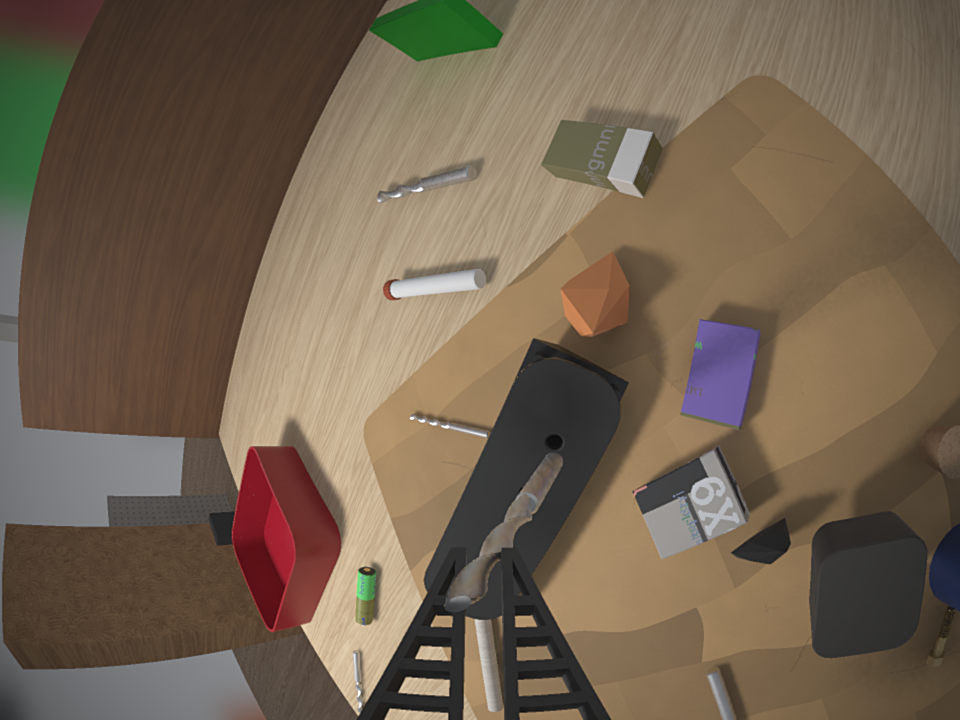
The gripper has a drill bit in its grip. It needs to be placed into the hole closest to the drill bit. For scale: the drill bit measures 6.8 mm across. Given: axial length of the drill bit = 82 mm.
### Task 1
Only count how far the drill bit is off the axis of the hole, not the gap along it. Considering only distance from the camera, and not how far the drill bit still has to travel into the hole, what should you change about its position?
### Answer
Move it farther from the camera

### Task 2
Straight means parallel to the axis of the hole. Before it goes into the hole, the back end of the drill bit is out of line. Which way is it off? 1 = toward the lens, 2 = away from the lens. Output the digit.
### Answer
1

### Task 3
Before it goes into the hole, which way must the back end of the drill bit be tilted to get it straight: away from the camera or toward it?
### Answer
The back end must be tilted 2° away from the camera.

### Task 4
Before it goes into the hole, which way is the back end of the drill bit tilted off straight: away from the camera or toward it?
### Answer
The back end is tilted 2° toward the camera.

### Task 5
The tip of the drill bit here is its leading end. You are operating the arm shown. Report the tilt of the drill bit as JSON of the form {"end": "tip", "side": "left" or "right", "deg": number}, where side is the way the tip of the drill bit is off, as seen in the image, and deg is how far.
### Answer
{"end": "tip", "side": "right", "deg": 11}

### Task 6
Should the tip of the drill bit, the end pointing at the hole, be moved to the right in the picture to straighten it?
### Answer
No
